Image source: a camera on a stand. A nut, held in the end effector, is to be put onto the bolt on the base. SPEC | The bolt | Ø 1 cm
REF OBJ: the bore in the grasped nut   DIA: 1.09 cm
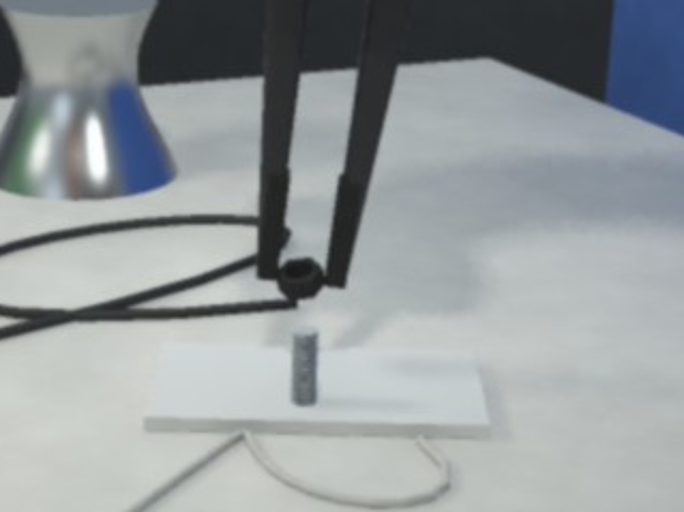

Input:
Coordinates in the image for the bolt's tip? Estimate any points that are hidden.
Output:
(305, 329)
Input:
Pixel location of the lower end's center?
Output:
(302, 288)
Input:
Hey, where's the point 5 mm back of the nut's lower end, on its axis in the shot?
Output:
(300, 277)
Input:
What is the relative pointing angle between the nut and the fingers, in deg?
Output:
21 degrees
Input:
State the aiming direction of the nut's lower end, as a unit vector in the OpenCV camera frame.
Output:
[0.14, 0.82, 0.56]
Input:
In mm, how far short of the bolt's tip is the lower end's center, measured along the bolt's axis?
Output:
2.9 mm
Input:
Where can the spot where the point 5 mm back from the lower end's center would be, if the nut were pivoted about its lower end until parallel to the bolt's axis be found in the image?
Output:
(302, 275)
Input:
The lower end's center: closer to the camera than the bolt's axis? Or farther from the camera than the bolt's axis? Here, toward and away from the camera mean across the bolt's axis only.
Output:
farther
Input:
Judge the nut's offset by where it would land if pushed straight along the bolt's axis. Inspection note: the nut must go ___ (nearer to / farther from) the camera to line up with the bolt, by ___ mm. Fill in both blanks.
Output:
Nearer to, 34.5 mm
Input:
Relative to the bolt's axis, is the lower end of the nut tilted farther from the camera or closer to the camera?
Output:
farther
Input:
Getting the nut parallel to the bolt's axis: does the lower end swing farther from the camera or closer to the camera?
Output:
closer
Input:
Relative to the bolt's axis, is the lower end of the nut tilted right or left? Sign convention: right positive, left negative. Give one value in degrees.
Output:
+10
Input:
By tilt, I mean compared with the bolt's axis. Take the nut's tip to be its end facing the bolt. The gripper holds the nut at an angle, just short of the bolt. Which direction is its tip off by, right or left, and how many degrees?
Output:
Right, 10 degrees
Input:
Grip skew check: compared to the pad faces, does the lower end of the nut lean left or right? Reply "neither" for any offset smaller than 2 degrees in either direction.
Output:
right
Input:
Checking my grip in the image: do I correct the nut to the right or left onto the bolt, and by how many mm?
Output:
Right, 1.7 mm
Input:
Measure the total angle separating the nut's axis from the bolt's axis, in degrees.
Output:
18 degrees
